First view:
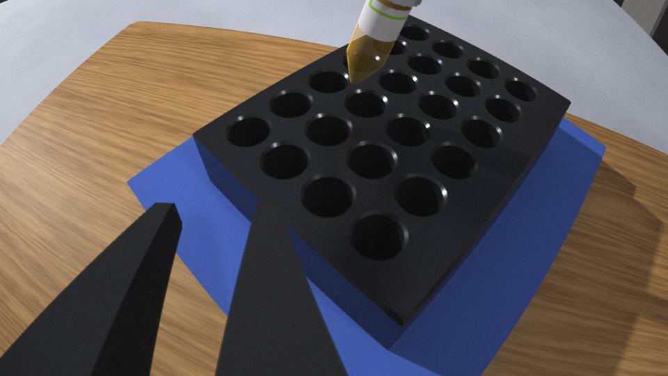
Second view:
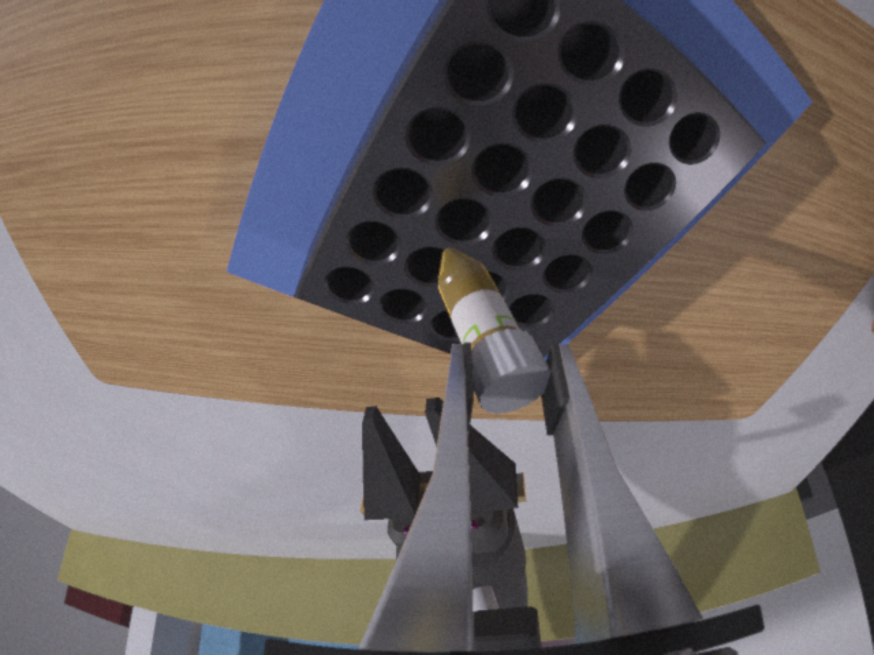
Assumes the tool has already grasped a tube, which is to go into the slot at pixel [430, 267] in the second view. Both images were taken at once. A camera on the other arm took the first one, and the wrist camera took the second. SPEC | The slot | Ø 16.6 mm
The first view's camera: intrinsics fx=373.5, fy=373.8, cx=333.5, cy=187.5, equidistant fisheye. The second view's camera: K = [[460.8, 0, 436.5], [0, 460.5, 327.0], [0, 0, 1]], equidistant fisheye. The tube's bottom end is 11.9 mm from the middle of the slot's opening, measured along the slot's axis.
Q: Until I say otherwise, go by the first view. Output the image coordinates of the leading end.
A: (354, 81)
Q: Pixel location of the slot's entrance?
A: (328, 128)
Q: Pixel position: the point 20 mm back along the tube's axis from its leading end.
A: (372, 42)
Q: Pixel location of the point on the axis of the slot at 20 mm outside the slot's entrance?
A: (328, 87)
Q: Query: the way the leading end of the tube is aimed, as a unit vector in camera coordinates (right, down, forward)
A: [-0.28, 0.52, 0.81]
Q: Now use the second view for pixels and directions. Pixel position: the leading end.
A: (449, 252)
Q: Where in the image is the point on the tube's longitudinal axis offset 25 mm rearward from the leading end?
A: (476, 308)
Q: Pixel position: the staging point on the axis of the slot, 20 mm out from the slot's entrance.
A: (430, 308)
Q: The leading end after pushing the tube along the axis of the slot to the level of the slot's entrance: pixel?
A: (448, 229)
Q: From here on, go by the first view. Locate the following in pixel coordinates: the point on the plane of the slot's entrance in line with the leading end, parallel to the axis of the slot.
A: (353, 104)
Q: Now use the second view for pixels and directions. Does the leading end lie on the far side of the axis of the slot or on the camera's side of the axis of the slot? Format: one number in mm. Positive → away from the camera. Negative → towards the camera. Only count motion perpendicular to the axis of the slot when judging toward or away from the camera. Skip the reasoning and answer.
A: -16.2
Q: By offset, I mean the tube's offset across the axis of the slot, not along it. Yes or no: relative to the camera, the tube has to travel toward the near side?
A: No
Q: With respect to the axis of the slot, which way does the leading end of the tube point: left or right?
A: Left
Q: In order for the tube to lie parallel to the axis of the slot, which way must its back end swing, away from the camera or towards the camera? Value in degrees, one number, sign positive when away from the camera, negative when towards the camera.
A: 0
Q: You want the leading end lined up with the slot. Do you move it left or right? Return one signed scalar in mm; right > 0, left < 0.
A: -5.9
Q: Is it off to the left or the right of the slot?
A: right
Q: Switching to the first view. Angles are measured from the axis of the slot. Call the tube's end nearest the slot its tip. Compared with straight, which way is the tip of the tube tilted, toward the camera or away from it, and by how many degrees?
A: Away from the camera, 4°
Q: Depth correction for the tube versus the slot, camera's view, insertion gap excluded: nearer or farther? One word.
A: nearer
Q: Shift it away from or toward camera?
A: Toward
